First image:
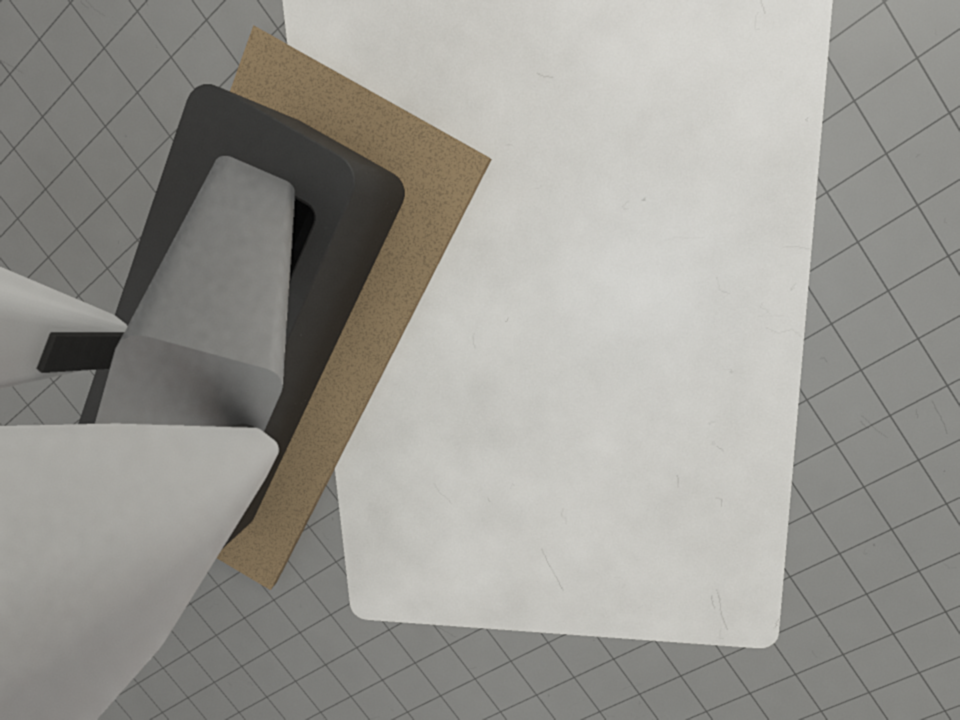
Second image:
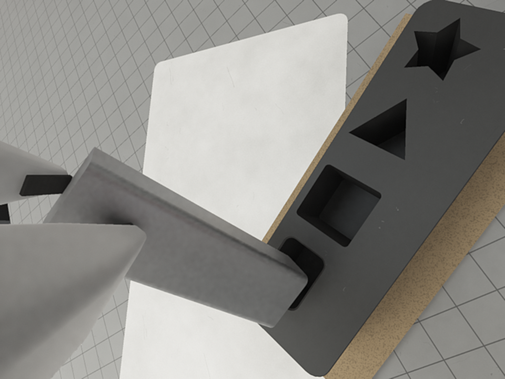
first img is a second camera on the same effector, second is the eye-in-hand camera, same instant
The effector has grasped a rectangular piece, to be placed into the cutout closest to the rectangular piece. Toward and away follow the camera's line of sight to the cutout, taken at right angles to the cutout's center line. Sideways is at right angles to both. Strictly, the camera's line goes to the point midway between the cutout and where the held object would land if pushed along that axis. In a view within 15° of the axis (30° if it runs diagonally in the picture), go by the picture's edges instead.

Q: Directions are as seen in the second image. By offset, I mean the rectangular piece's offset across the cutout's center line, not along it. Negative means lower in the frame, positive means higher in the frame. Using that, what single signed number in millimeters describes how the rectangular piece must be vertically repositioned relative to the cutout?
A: +6.2 mm
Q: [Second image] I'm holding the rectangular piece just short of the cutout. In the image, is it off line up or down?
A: down
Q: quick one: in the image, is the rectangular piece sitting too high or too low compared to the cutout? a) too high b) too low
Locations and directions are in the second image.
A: b
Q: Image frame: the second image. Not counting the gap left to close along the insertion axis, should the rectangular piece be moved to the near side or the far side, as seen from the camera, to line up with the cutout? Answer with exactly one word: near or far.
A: near
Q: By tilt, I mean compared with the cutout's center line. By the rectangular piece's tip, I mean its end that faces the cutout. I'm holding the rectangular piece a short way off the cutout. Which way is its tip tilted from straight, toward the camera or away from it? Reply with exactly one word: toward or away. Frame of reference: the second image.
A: toward
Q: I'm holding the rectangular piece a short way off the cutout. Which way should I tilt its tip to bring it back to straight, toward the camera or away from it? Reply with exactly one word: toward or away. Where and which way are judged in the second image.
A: away
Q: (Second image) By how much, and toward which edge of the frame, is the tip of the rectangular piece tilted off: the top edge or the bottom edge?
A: 30° toward the bottom edge
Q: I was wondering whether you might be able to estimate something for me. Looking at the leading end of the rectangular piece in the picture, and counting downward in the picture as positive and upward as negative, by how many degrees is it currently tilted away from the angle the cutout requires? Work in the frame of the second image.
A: +30°
